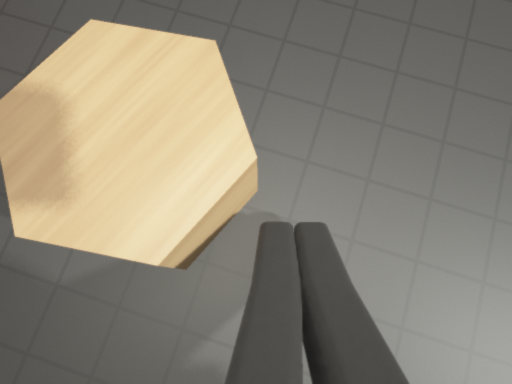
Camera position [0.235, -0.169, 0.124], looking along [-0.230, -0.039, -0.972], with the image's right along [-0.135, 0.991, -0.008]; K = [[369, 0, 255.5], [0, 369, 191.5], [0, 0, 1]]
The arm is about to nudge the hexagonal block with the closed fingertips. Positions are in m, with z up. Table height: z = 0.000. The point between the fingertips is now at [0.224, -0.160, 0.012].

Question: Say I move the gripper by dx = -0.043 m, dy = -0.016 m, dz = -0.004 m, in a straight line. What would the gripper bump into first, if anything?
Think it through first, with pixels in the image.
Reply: Path of the gripper's tip: [292, 247] to [259, 116]
Height above the table: 0.012 m to 0.007 m
After 0.013 m, a finger hits the hexagonal block at [252, 183].
Answer: The hexagonal block
